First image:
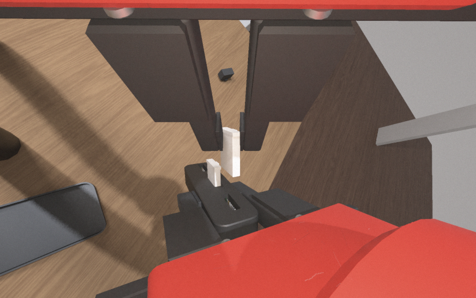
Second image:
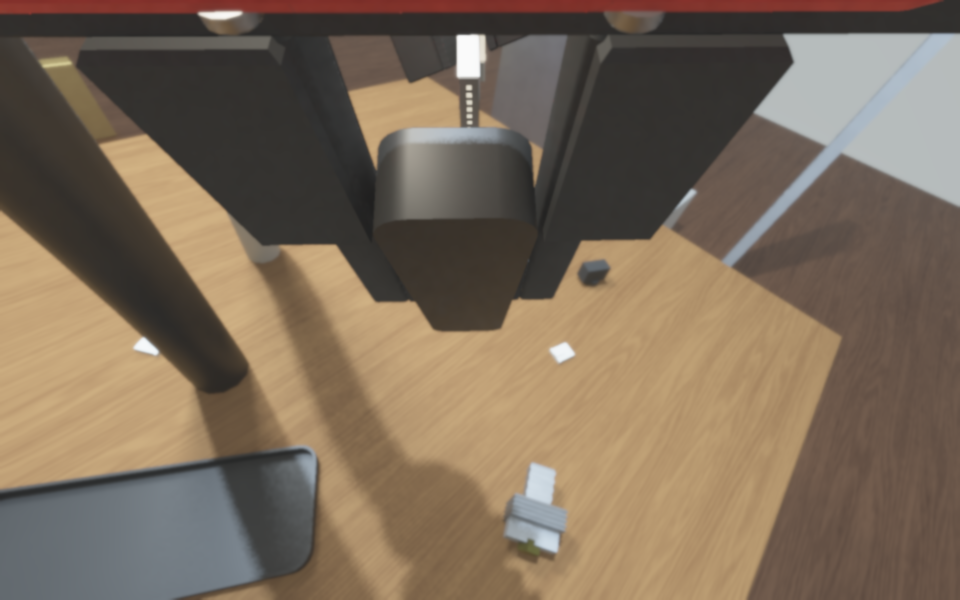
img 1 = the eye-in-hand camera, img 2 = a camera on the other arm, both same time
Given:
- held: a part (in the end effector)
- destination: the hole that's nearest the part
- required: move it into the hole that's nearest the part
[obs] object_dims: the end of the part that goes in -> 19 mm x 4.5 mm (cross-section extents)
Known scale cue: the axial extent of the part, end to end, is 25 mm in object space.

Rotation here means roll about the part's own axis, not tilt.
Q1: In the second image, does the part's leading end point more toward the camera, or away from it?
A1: toward
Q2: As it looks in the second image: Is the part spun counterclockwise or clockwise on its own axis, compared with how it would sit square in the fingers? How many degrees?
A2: 25° clockwise
